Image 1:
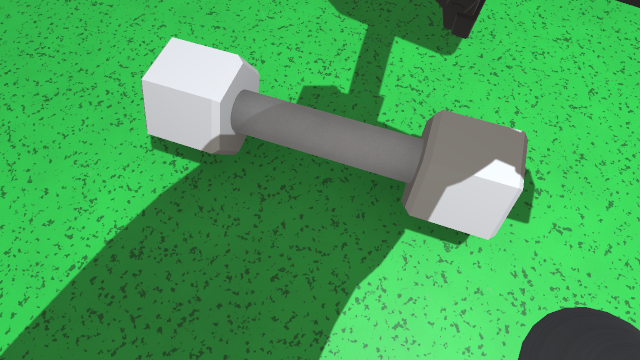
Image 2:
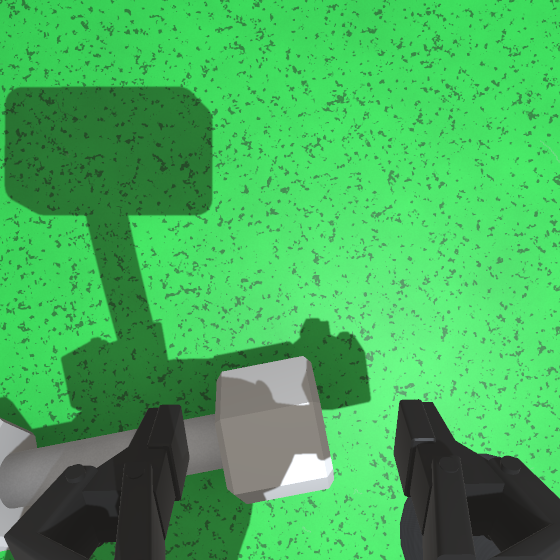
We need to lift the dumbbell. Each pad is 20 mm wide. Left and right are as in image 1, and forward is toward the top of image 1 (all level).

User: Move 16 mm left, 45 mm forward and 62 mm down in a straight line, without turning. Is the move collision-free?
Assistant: Yes
